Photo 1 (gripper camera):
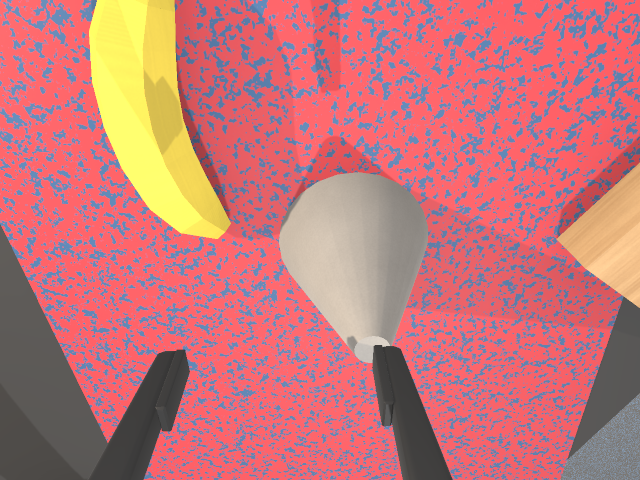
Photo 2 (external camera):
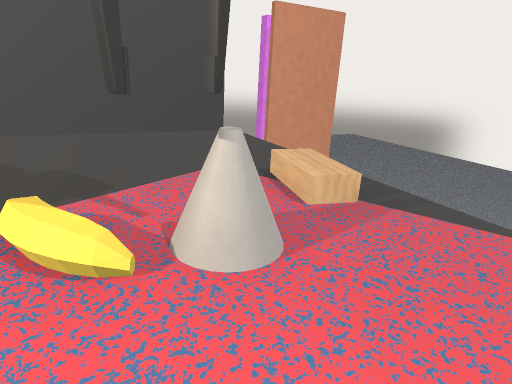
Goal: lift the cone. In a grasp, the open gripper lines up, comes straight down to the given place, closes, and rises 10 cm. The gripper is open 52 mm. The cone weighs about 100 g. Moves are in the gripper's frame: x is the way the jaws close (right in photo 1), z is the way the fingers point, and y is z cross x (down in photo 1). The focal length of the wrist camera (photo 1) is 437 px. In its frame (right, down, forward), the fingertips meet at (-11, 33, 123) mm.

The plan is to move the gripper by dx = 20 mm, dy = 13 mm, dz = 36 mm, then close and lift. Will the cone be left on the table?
No

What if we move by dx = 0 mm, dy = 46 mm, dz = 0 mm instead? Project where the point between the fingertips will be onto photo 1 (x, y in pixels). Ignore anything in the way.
(287, 457)

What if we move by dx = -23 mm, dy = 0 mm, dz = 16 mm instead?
(209, 322)
